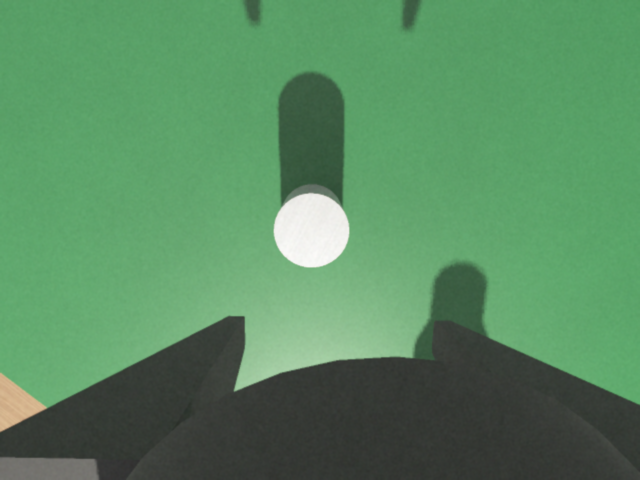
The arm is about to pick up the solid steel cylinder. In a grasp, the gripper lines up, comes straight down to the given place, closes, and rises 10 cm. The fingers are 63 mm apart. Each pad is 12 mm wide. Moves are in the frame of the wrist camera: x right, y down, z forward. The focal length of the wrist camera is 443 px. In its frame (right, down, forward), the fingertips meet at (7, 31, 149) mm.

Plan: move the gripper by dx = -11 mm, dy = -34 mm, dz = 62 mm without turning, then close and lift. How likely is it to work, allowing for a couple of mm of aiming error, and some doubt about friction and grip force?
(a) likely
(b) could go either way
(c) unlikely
a

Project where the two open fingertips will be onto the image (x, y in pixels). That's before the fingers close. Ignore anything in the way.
(245, 233) and (377, 237)
